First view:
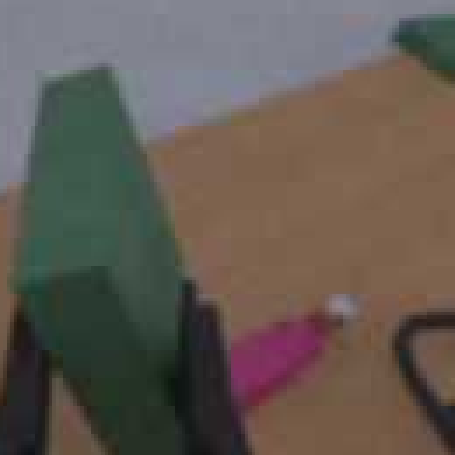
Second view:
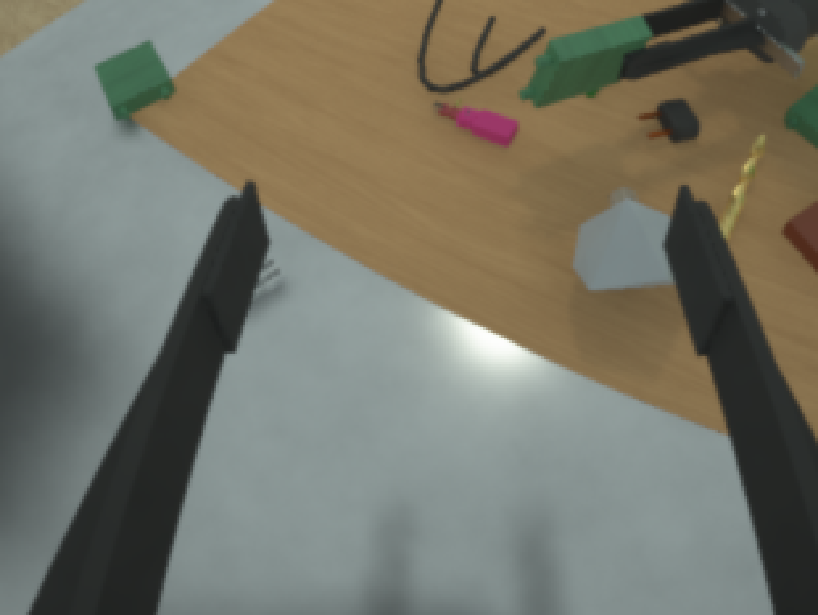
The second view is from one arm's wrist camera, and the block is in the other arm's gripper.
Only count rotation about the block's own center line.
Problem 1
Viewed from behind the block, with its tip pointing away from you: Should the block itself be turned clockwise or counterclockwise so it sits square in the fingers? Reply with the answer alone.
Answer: Clockwise
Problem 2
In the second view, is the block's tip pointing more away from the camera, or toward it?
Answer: Toward
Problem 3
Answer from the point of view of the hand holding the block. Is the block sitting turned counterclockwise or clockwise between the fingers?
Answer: Counterclockwise
